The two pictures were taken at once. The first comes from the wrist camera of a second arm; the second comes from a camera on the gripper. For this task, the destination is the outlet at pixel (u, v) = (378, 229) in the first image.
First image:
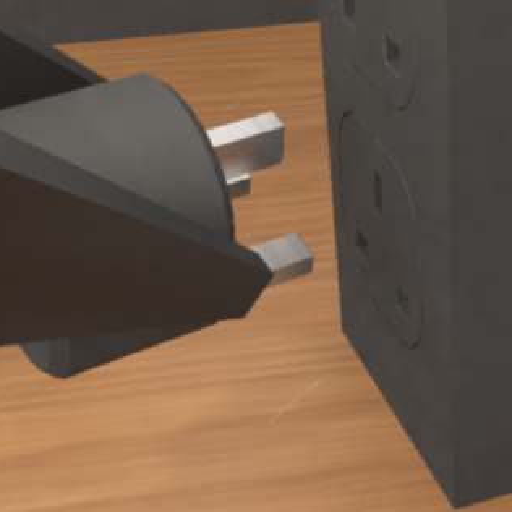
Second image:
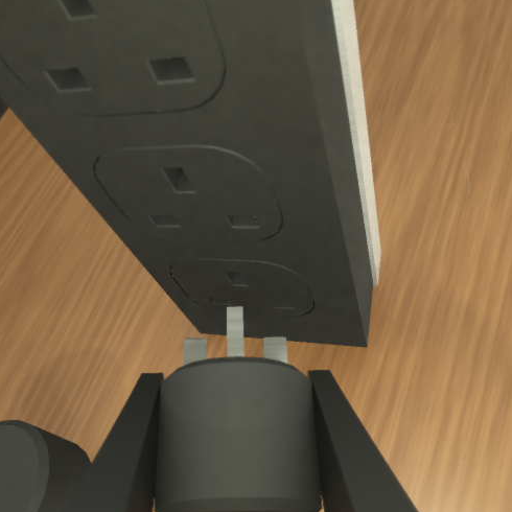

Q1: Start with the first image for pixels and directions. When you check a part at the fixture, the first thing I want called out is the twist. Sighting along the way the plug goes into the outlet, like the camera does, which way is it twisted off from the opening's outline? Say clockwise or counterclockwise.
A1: clockwise
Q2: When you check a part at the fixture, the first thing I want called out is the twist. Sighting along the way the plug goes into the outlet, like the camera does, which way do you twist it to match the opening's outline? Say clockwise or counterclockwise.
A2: counterclockwise
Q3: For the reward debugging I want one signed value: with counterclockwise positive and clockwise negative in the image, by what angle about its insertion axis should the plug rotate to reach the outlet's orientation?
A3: 15.9°
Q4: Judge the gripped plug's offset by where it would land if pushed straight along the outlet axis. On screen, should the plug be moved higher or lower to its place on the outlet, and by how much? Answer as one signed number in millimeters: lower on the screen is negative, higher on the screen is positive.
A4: -13.9 mm
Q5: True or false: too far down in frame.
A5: False
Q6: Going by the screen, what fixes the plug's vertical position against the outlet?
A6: Bring it lower
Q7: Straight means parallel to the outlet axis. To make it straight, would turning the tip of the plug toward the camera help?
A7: Yes
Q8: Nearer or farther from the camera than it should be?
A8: nearer
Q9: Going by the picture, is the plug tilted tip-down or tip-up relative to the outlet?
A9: tip-up
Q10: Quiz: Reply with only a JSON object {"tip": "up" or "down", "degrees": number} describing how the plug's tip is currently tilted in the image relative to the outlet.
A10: {"tip": "up", "degrees": 6.1}
